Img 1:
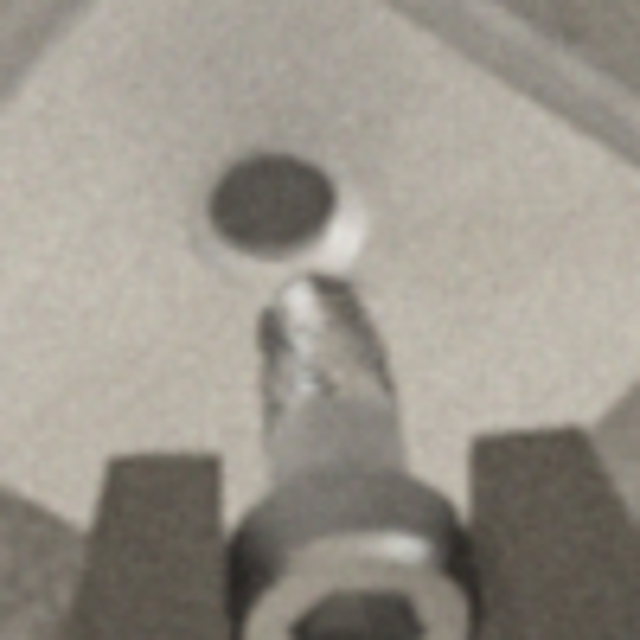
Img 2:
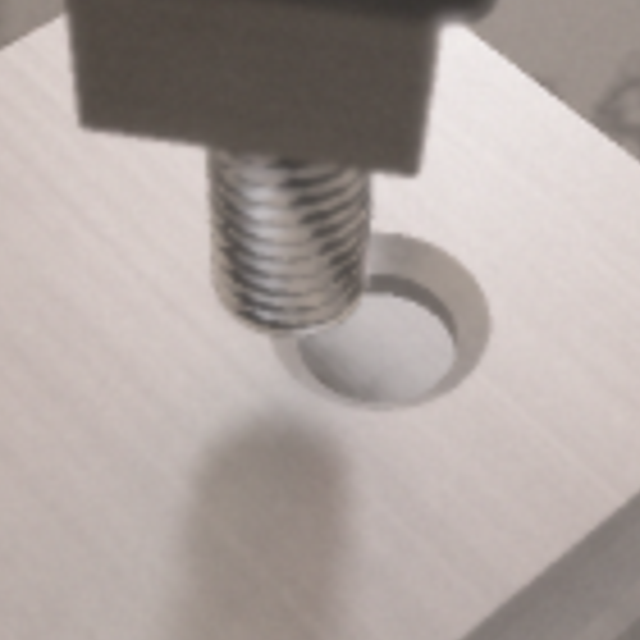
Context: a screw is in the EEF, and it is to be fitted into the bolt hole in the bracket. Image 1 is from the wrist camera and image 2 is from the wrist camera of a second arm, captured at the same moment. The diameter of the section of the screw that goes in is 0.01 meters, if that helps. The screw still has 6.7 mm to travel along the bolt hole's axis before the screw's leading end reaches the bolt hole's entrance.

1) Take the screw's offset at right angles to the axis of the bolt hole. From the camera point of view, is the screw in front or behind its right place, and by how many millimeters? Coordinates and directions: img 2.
In front, 2.2 mm
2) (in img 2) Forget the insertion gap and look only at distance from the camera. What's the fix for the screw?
Move it away from the camera.
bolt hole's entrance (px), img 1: [275, 220]
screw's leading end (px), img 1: [318, 316]
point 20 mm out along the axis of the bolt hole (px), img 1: [288, 359]
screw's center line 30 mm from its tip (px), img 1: [348, 560]
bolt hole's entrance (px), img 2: [378, 318]
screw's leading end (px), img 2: [290, 279]
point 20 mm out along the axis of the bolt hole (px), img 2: [389, 108]
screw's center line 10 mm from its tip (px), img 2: [290, 172]
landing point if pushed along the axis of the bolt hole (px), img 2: [290, 343]
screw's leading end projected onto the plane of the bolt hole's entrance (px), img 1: [312, 272]
